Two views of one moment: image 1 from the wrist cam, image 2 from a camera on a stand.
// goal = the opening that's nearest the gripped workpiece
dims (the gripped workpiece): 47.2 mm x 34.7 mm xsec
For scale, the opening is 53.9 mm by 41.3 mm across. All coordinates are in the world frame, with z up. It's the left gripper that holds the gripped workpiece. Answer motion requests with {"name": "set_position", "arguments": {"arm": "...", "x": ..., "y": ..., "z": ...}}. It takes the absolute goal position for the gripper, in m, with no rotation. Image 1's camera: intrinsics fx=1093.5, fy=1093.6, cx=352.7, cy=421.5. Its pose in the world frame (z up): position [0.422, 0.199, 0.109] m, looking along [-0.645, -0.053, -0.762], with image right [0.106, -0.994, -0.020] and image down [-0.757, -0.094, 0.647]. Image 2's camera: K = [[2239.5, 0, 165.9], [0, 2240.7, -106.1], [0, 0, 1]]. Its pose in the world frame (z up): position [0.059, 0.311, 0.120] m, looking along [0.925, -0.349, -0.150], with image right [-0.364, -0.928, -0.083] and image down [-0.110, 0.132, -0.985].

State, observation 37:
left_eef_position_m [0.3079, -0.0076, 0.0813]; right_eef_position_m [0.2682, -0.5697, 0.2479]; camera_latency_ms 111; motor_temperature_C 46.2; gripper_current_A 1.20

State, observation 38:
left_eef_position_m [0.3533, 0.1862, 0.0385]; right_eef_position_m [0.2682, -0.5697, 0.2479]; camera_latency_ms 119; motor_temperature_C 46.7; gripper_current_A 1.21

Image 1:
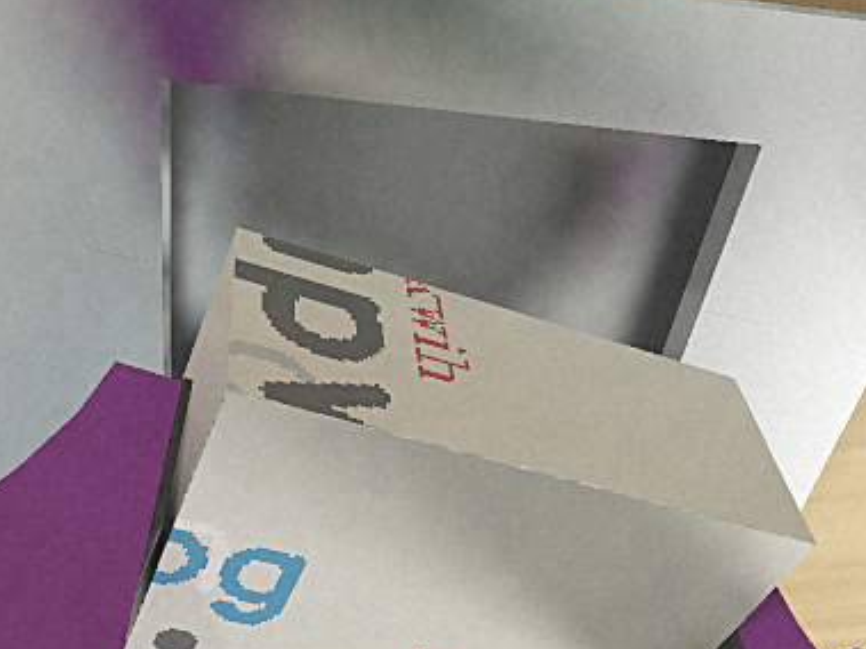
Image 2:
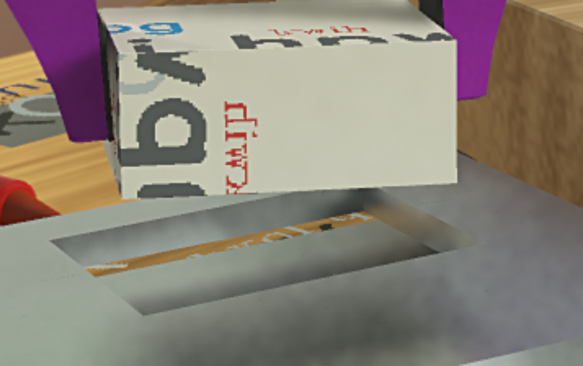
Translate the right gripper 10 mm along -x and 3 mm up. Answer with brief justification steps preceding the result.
Now at [0.2682, -0.5697, 0.2479]
Move by [-0.0100, 0.0000, 0.0030]
x: 0.2682 - 0.0100 = 0.2582
y: -0.5697 + 0.0000 = -0.5697
z: 0.2479 + 0.0030 = 0.2509
Answer: {"name": "set_position", "arguments": {"arm": "right", "x": 0.2582, "y": -0.5697, "z": 0.2509}}
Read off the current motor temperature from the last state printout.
46.7 C
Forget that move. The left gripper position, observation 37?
[0.3079, -0.0076, 0.0813]
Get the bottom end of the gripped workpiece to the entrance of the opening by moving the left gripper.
{"name": "set_position", "arguments": {"arm": "left", "x": 0.3602, "y": 0.1859, "z": 0.0243}}
